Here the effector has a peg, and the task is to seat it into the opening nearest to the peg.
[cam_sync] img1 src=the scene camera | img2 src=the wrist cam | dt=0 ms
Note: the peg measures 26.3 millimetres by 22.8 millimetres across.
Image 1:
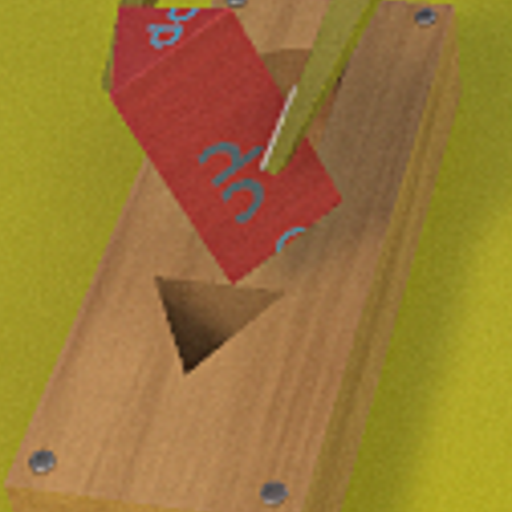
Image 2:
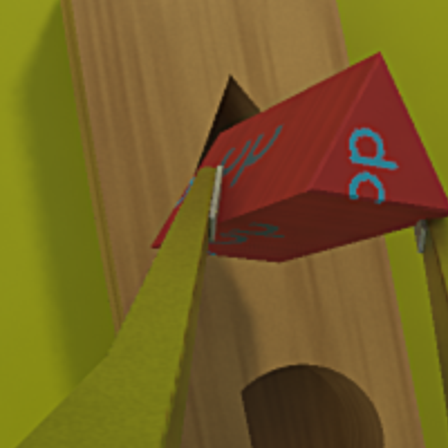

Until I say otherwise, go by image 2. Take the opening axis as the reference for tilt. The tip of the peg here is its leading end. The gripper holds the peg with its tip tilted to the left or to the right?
The tip is tilted to the left.
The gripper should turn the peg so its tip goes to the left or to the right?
So the tip goes to the right.
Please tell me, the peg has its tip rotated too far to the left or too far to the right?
Too far to the left.
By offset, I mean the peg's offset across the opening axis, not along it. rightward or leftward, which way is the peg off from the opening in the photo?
leftward
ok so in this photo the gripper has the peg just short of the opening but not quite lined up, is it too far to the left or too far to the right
too far to the left
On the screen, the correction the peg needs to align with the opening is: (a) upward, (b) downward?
(a) upward
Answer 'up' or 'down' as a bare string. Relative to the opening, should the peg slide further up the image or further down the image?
up
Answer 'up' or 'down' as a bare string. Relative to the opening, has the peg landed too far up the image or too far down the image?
down
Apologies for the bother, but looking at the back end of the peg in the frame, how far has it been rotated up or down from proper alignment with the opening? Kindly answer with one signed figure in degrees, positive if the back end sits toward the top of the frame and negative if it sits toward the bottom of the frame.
+5°
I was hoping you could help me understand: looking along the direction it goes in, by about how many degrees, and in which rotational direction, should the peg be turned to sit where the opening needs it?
14° counterclockwise
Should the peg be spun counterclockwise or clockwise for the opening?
Counterclockwise
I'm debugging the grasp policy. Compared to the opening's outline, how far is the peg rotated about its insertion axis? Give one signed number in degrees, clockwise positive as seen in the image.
14°
